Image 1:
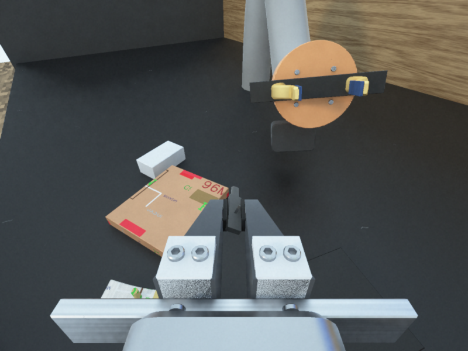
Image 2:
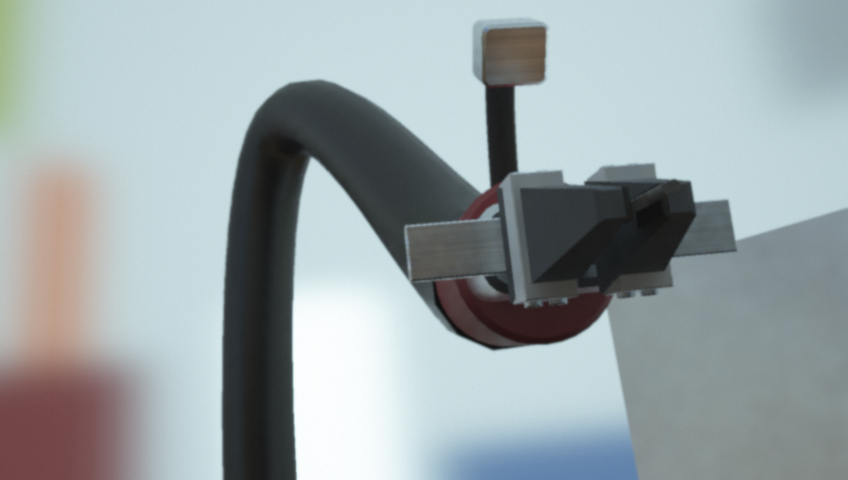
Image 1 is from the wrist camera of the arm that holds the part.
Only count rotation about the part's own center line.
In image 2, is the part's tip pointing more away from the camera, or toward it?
Toward

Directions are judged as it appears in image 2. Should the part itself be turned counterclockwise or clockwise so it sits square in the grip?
Clockwise
